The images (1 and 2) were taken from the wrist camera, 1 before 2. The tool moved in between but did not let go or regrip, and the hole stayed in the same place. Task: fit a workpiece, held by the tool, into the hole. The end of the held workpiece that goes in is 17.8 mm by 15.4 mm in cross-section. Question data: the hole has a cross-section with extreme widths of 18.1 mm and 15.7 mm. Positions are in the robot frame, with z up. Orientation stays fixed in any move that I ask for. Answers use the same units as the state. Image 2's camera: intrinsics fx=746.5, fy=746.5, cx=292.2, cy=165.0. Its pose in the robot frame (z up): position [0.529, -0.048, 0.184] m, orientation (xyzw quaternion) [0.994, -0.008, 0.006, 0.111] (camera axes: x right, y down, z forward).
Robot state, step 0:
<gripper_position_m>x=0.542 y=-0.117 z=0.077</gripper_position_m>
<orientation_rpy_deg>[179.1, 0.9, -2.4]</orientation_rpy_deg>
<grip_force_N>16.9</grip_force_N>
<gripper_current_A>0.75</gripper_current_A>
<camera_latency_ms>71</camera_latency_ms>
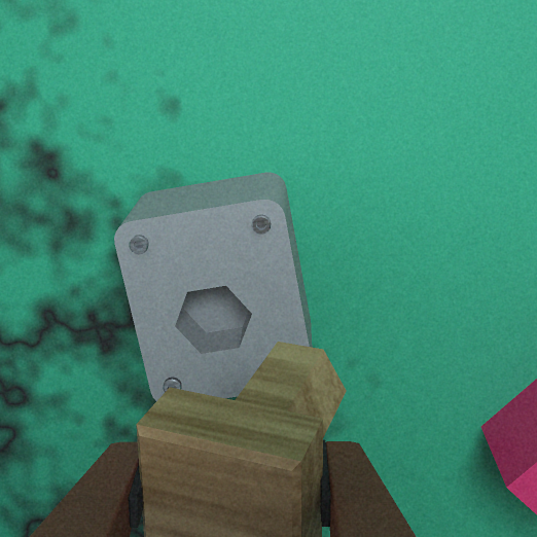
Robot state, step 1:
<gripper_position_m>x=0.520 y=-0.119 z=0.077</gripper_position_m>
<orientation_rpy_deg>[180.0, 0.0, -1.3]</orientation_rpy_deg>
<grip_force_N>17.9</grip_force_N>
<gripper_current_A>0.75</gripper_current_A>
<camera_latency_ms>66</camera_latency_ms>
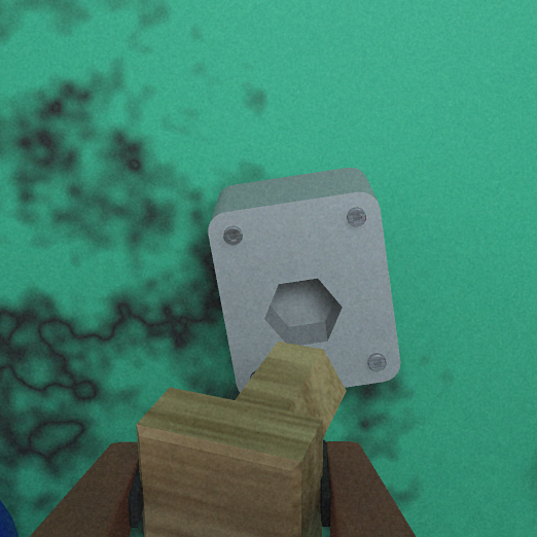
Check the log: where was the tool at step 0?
x=0.542 y=-0.117 z=0.077
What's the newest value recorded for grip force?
17.9 N
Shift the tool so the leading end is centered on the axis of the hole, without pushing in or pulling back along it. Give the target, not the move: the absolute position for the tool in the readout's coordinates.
x=0.521 y=-0.119 z=0.077
